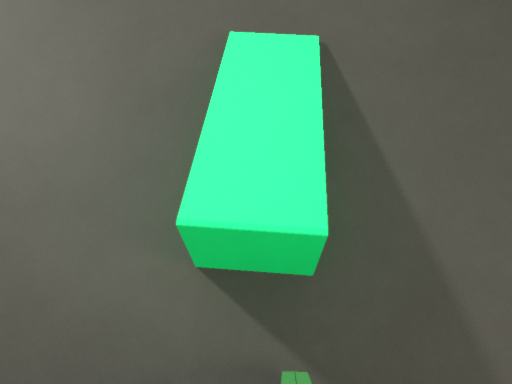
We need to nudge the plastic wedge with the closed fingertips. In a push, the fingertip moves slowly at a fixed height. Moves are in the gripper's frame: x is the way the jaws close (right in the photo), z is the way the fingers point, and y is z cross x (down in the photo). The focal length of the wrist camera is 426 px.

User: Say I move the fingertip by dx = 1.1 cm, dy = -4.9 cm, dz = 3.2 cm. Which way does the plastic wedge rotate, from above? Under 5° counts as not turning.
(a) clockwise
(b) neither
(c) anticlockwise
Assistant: c
